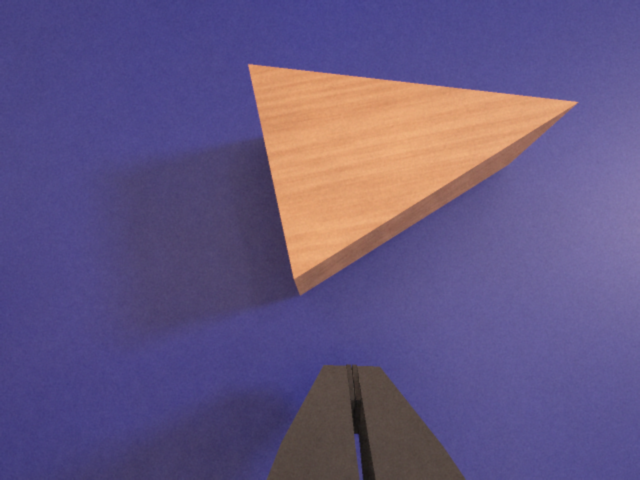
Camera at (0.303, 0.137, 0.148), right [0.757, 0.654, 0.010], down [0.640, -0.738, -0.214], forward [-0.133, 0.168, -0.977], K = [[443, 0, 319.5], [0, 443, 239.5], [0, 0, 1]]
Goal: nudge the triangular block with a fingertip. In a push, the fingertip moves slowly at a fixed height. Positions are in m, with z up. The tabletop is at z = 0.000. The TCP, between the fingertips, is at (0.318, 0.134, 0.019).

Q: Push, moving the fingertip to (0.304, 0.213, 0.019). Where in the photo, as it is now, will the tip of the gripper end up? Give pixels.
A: (480, 151)

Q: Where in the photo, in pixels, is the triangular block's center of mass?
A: (366, 174)

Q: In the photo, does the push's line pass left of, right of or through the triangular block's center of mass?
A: Right of it

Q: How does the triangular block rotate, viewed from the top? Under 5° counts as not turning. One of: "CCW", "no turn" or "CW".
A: CCW
